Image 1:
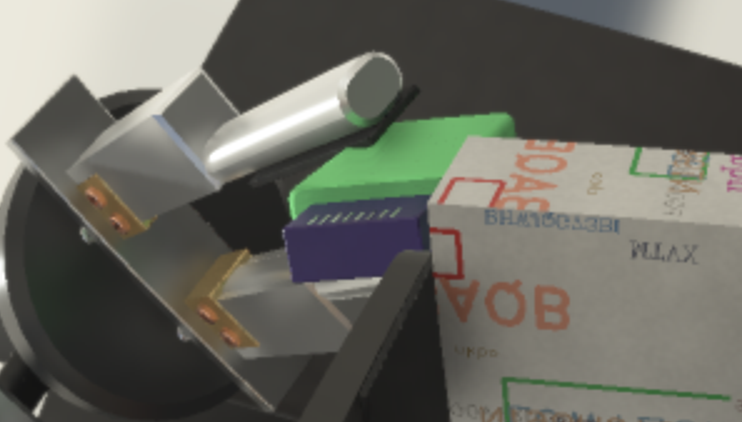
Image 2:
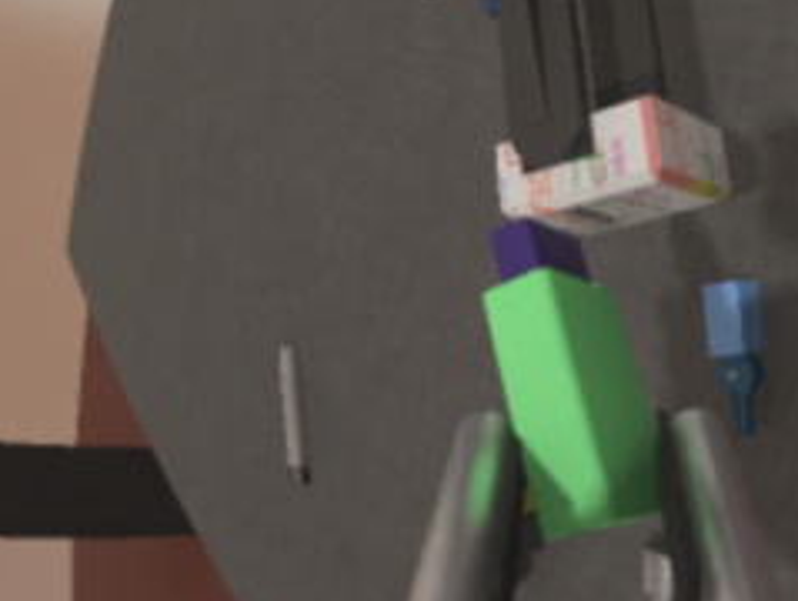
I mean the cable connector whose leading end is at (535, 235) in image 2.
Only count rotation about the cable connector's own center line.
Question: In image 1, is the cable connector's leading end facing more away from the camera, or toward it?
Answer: Toward

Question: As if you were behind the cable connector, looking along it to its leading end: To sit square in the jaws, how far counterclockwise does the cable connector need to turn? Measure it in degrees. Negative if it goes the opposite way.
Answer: -29
